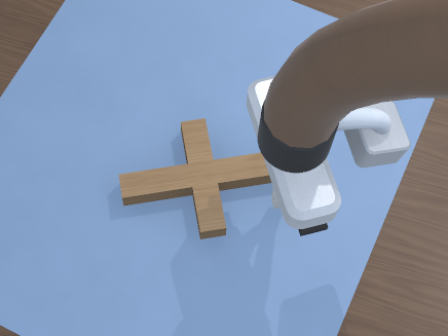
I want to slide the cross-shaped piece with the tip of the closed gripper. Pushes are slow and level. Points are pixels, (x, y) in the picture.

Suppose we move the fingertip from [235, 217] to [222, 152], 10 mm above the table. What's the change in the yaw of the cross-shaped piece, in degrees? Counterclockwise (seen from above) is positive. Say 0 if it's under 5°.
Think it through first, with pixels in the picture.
In the picture, it goes mostly up.
The center of mass is at [202, 177].
The push's line passes right of the center of mass.
Pushing up, right of the center of mass, turns it counterclockwise.
Answer: 28
